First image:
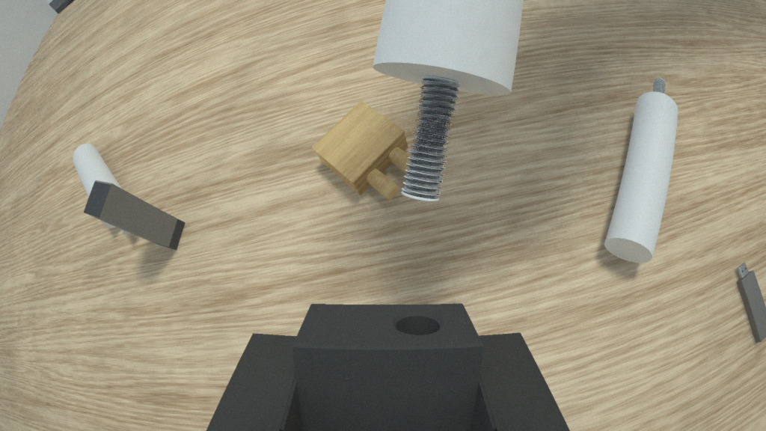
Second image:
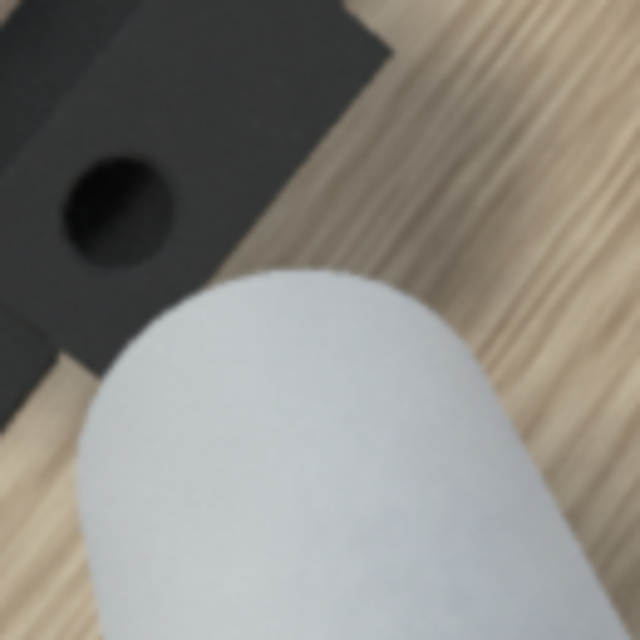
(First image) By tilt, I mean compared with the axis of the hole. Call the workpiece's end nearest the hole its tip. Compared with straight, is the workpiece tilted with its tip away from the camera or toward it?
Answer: It's tilted with its tip away from the camera.
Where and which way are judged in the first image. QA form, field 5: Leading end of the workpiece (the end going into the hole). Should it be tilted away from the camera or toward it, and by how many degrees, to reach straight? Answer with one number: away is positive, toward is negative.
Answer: -3.1°
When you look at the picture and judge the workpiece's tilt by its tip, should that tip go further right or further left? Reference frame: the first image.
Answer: The tip should go further right.
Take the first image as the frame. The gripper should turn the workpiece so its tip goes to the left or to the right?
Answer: So the tip goes to the right.
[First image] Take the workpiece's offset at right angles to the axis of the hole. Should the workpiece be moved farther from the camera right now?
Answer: No
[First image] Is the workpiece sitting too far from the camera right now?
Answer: Yes
